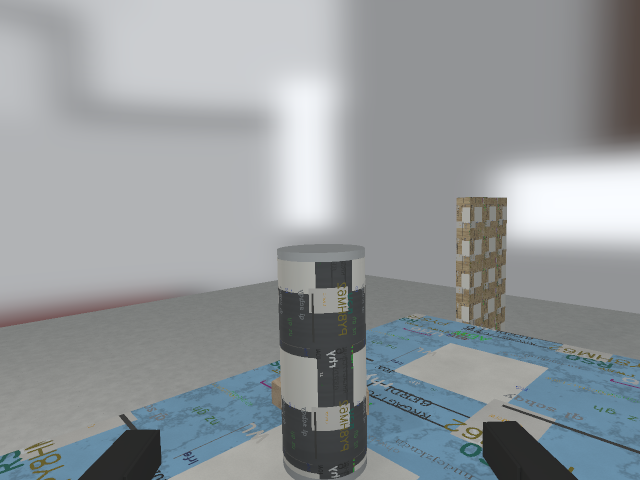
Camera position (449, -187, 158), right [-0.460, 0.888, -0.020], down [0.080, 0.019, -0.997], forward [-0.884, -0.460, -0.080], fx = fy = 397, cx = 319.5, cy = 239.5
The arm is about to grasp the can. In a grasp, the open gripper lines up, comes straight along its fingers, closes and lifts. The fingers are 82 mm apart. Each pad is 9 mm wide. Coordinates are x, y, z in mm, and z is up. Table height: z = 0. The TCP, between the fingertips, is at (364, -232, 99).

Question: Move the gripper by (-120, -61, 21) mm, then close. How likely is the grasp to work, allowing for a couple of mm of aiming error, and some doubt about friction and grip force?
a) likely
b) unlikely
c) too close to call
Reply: c

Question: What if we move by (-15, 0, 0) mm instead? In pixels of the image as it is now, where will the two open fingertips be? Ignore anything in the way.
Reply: (202, 418) and (487, 412)

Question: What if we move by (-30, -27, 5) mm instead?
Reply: (176, 366) and (409, 360)

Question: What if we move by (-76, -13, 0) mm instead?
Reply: (281, 344) and (467, 340)
